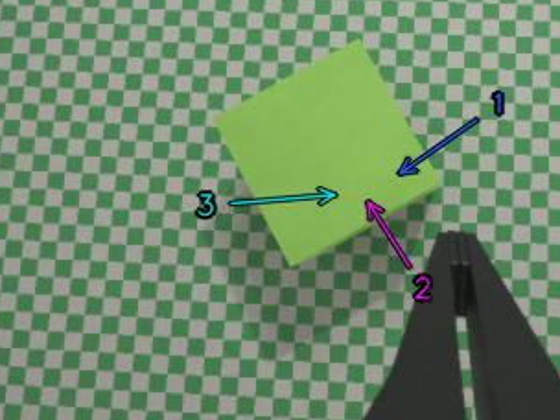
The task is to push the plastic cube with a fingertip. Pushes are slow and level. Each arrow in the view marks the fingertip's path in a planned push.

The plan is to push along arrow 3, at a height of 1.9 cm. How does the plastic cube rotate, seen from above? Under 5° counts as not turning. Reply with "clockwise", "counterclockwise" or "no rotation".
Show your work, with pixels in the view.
The push goes from (230, 203) to (334, 194).
In the view, it goes mostly right.
The center of mass is at (337, 158). Projected to the push's height, it's at (341, 161).
The push's line passes below the center of mass.
Pushing right, below the center of mass, turns it counterclockwise.
Answer: counterclockwise
